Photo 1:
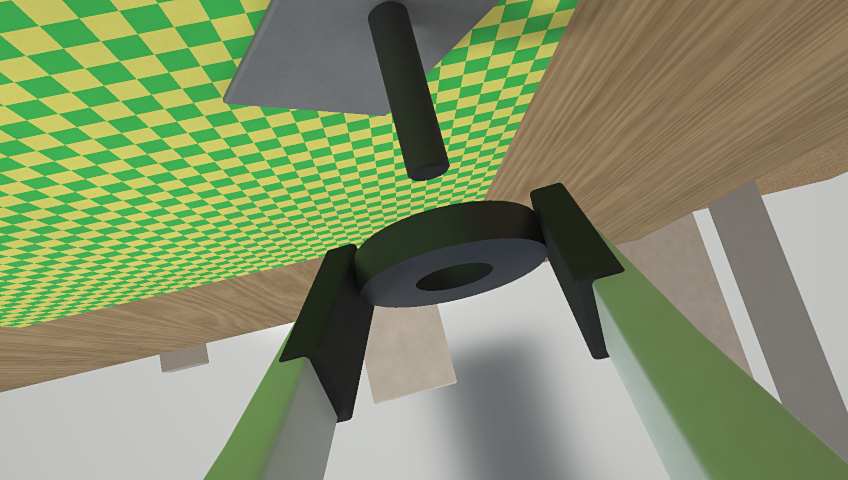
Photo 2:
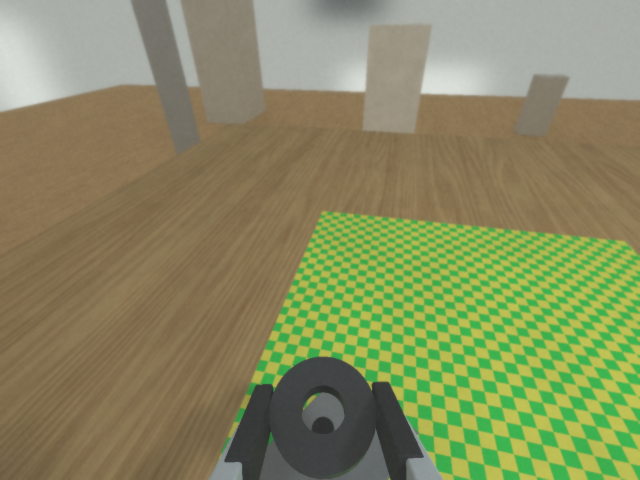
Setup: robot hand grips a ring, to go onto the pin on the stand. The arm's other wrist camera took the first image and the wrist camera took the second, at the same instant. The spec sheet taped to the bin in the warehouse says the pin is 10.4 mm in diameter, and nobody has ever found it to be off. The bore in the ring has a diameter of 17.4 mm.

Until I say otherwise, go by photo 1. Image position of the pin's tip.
(429, 173)
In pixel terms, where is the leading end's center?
(446, 243)
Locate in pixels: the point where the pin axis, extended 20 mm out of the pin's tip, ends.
(450, 254)
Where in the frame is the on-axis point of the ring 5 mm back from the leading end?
(451, 263)
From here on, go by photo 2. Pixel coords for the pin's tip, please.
(322, 427)
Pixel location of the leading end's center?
(323, 415)
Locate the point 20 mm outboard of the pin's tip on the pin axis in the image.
(322, 406)
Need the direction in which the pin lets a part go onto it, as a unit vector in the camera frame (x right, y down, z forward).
[0.02, 0.81, 0.59]
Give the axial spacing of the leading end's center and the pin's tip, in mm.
18
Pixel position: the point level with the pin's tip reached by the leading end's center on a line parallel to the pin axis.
(323, 433)
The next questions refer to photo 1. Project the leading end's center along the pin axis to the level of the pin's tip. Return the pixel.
(426, 170)
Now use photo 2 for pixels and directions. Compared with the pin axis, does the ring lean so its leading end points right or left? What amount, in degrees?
0°
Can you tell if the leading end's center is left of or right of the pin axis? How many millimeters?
0 mm
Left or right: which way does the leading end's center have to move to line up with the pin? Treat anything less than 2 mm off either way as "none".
none
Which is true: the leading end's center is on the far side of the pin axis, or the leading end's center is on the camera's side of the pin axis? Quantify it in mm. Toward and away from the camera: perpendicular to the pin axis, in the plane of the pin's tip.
2 mm to the camera's side
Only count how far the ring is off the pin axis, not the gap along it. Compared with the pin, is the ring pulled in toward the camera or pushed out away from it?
Pulled in
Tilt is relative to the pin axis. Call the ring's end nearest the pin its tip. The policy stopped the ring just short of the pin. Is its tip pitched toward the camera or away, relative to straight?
Its tip is pitched away from the camera.
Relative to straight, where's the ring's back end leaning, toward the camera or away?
It's leaning toward the camera.
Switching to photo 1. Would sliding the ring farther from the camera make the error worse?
No
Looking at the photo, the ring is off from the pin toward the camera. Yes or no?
Yes
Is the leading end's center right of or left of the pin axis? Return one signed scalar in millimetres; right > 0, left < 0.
0
